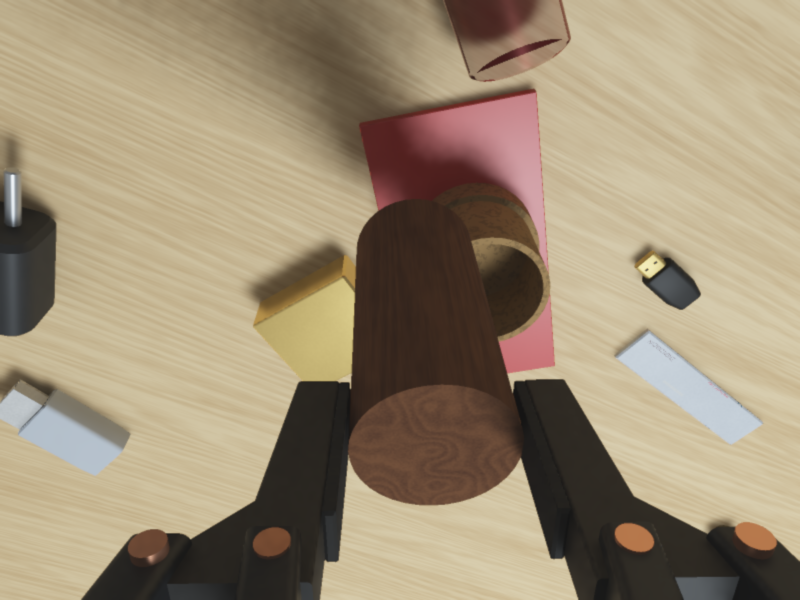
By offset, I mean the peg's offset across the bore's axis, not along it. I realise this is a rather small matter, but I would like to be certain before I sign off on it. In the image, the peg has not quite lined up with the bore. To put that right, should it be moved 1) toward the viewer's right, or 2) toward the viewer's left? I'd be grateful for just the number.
1
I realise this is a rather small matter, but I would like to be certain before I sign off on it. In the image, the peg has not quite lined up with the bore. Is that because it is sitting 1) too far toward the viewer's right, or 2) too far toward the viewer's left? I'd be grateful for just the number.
2
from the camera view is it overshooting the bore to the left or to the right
to the left
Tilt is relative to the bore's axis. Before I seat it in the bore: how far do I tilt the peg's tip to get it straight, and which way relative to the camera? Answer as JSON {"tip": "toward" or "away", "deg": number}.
{"tip": "away", "deg": 2}
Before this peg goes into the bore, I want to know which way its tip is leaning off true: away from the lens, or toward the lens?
Toward the lens
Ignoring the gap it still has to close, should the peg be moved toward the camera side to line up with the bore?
No
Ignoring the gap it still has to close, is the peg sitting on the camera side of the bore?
Yes
